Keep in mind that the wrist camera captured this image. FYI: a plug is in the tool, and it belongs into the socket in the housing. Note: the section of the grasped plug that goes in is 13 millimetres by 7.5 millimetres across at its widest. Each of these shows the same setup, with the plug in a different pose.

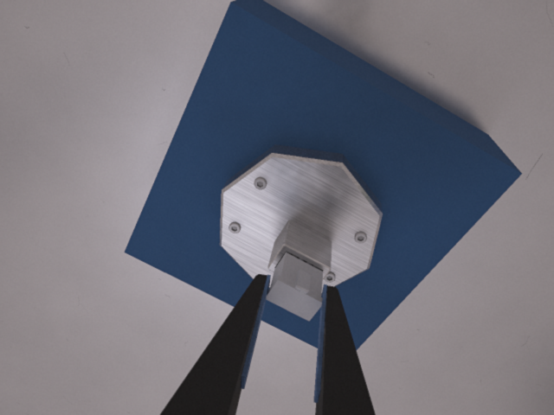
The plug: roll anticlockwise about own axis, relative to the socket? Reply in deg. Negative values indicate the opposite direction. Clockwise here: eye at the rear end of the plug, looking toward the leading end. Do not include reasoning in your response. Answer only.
0.0

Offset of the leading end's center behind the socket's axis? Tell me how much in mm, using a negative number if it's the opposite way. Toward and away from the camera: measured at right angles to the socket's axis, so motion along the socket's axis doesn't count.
0.0

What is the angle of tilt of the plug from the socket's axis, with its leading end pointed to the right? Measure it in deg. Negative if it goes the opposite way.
+0.1

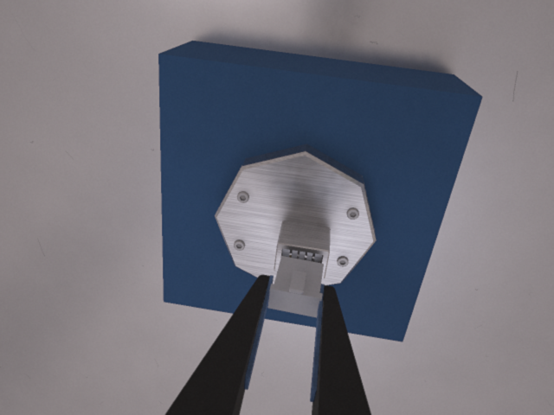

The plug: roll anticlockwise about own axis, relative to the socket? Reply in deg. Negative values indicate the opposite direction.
0.0

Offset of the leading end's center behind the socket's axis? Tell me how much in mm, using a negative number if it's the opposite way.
-1.6

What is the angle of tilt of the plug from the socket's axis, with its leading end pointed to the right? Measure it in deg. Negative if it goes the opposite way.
+2.8

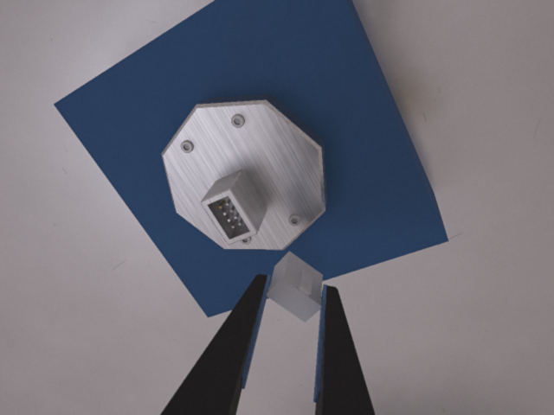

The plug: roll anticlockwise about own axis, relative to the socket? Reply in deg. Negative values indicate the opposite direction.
+24.2

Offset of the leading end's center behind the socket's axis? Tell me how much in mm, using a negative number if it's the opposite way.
+7.9

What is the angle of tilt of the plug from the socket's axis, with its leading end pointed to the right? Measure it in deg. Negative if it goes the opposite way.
-2.4
